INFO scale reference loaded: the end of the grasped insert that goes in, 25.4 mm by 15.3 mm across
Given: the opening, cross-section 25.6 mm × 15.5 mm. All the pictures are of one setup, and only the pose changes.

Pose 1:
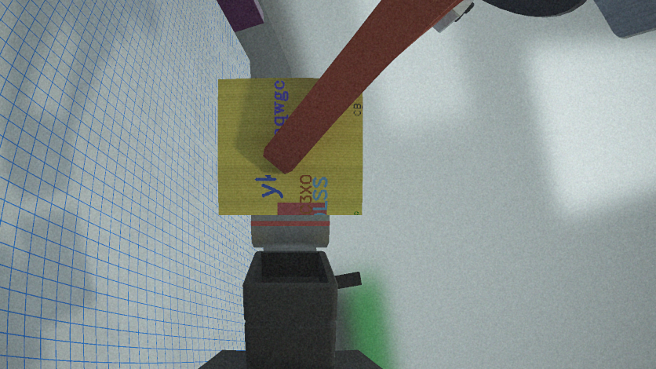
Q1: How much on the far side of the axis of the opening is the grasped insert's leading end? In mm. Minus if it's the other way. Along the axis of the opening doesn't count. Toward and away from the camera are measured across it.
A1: 0.0
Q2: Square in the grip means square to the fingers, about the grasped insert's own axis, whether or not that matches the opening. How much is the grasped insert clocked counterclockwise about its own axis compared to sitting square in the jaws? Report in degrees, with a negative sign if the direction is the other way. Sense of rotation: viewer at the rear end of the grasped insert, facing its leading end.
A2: 0
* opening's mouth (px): (290,265)
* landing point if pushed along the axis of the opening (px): (290,265)
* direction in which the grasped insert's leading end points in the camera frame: [0.00, 0.99, 0.13]

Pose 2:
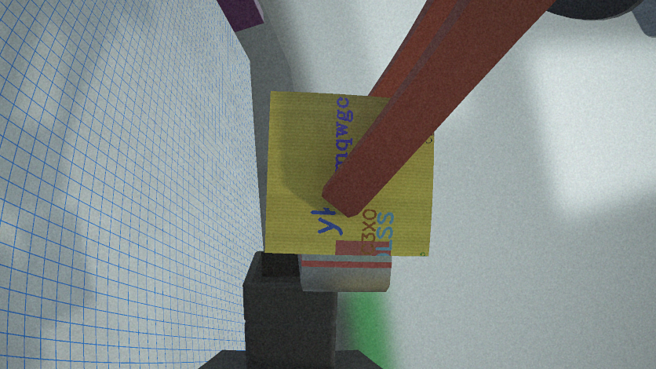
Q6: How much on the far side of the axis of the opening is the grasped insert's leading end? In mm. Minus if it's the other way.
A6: -11.4
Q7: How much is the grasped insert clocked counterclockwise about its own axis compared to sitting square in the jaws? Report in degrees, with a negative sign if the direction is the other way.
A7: 0
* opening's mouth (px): (290,265)
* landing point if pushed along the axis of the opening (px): (336,281)
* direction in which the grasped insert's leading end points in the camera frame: [-0.03, 1.00, 0.07]
